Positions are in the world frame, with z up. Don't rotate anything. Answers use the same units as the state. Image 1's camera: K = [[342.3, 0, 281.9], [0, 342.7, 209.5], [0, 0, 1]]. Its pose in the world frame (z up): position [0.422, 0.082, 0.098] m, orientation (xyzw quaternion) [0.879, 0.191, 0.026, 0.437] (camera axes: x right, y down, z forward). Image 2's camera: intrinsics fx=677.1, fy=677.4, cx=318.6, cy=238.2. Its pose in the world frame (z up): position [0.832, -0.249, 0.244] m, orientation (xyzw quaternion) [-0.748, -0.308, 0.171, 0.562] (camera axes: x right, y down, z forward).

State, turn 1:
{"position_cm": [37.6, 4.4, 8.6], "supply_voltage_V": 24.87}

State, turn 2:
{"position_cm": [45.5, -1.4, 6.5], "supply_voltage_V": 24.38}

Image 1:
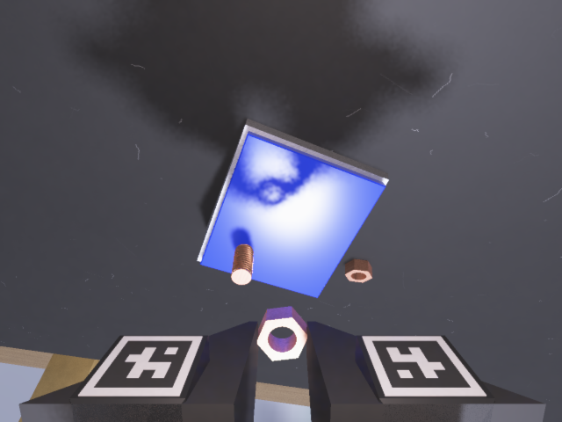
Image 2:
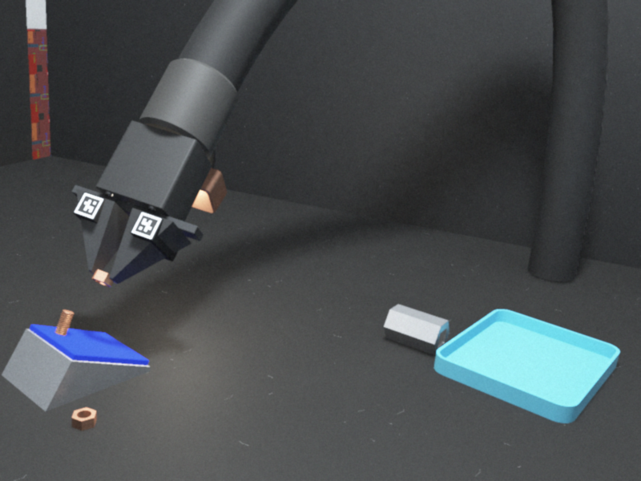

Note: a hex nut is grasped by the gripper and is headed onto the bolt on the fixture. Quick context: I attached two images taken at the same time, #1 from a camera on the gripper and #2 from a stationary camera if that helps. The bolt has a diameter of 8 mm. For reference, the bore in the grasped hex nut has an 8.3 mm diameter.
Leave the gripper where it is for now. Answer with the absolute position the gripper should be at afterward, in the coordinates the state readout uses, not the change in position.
[45.5, -1.4, 6.5]
